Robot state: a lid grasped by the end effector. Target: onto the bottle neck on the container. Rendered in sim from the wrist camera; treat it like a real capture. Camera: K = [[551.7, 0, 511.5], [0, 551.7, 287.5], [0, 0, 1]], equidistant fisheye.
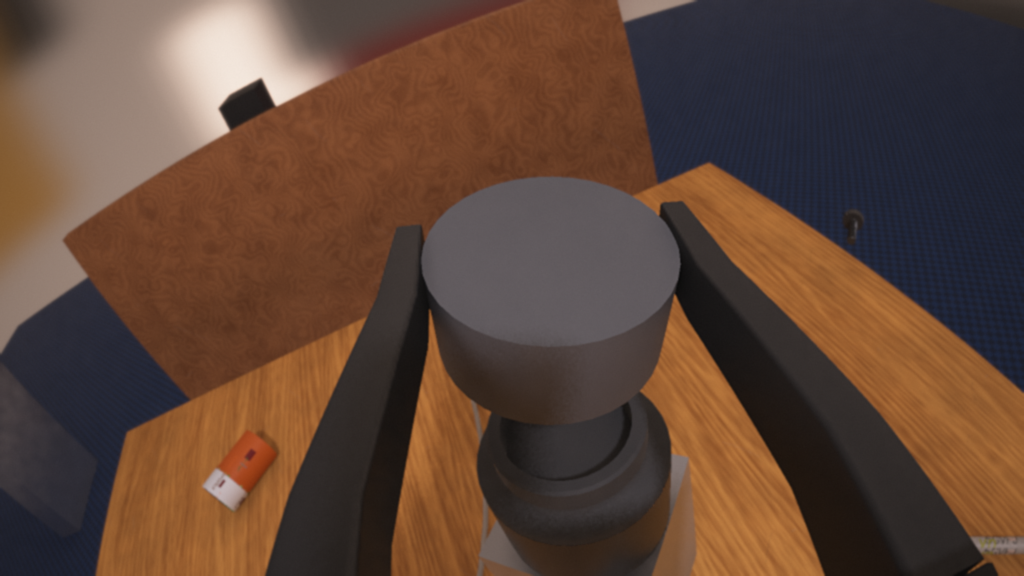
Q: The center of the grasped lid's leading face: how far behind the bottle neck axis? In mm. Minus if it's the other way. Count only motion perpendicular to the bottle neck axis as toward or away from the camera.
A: -5
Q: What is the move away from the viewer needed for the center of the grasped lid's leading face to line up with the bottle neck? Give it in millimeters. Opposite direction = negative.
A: 5
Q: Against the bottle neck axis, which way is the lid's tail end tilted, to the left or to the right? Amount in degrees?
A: 10 degrees right
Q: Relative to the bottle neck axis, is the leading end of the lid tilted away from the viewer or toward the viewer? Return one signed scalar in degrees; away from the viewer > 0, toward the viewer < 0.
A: 5
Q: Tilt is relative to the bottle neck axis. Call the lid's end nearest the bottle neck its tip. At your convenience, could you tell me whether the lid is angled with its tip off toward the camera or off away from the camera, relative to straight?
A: Away
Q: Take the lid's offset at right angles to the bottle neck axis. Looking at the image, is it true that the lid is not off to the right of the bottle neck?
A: No
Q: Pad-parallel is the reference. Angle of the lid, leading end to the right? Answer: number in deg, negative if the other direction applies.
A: 0
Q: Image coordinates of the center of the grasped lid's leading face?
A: [550, 329]
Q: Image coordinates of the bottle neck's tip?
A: [564, 422]
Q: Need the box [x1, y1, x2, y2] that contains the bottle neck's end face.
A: [488, 362, 643, 491]
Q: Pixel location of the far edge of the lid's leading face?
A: [532, 257]
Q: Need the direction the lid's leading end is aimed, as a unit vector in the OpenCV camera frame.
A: [0.04, 0.72, 0.69]
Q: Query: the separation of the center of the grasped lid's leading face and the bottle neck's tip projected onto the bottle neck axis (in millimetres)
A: 44
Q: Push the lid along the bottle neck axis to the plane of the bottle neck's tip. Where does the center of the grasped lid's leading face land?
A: [575, 434]
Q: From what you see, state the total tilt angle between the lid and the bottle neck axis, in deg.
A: 11
